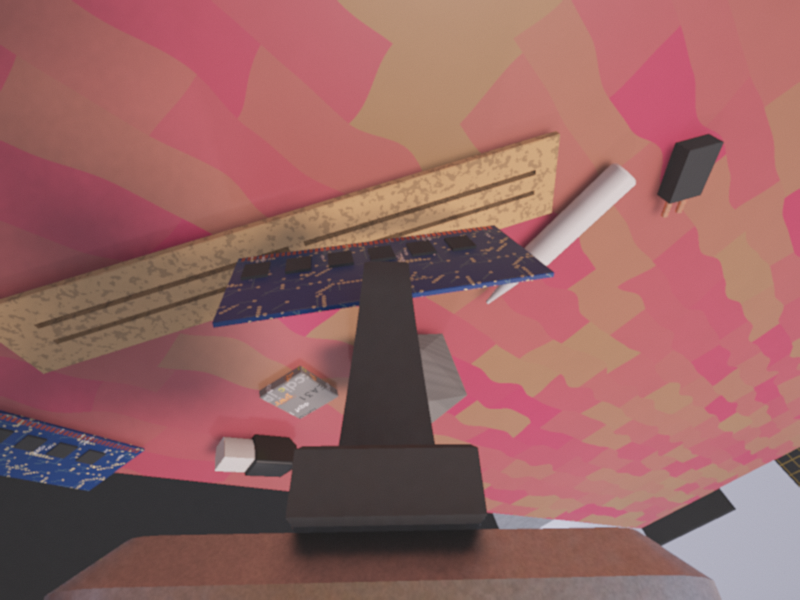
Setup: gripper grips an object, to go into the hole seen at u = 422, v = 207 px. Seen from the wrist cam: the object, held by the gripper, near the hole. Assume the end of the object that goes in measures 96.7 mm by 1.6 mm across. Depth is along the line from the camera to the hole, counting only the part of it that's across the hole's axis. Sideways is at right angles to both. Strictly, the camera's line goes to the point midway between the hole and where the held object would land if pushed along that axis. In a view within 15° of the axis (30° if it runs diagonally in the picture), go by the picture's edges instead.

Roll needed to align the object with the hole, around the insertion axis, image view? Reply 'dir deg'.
ccw 9
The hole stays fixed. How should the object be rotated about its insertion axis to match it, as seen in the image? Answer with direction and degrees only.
counterclockwise 9 degrees
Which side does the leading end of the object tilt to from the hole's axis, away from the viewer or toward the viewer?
away
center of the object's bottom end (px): (371, 242)
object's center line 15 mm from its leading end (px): (376, 256)
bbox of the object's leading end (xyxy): [245, 225, 487, 261]
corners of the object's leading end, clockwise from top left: (245, 257), (487, 225), (487, 229), (246, 261)
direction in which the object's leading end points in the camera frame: [-0.18, -0.44, 0.88]
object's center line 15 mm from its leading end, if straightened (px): (380, 267)
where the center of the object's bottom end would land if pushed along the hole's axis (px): (364, 225)
